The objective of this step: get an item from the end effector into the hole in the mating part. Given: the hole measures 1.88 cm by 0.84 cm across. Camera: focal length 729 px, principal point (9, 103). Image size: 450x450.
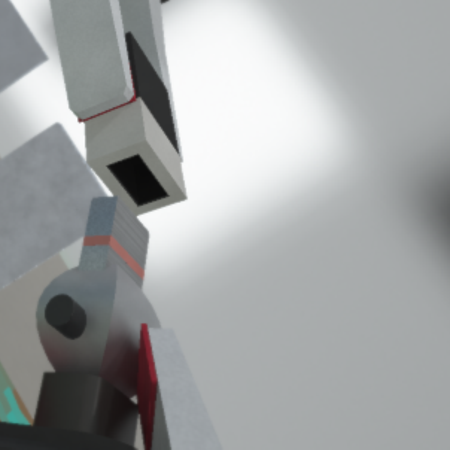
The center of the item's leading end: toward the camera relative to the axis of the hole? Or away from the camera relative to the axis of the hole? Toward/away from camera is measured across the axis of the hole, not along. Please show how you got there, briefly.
Tip at (121, 214), hole at (138, 181)
Gap along the axis ≈ 26.7 mm
Pushed straight in, it lands at (112, 126)
Its miss has a component of 57.1 px toward the camera
Scale that way ≈ 2.64 px/mm
Offset = 57.1 / 2.64 = 21.6 mm
Answer: Toward
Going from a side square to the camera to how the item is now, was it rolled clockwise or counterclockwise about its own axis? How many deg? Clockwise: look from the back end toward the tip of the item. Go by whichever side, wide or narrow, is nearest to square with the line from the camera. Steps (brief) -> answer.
Across its tip, its midline runs from (109, 215) to (134, 213)
Square to the camera, that would run from (108, 212) to (135, 217)
So it's rolled about 30° counterclockwise
Answer: Counterclockwise, 30°
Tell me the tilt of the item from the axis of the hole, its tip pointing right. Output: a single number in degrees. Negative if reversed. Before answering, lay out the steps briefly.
Tip at (121, 214)
30 mm back along its center line: (98, 351)
If it were straight, that would be at (134, 343)
The difference has a component of 37.7 px left
At about 5.27 px/mm, that's 37.7 / 5.27 = 7.2 mm
Its back end leans asin(7.2 / 30) = 14° that way, so its tip points right
Answer: 14
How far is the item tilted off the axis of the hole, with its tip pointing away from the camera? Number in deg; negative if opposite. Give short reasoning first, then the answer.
If it were straight, the item would be seen about 53° from end-on
It's seen about 63° from end-on
Its back end leans 63 - 53 = 10° away from the camera, so its tip points toward the camera
Answer: -10
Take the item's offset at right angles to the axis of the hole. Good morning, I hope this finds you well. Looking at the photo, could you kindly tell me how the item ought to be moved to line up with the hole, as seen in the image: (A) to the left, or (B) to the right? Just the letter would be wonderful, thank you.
B
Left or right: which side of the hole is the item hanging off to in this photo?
left
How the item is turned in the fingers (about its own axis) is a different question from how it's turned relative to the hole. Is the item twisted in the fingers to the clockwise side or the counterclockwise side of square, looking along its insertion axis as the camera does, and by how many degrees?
the counterclockwise side, 31 degrees
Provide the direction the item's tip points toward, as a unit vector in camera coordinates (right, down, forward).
[0.23, -0.80, 0.55]
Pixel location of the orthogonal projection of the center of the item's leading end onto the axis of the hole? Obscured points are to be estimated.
(149, 268)
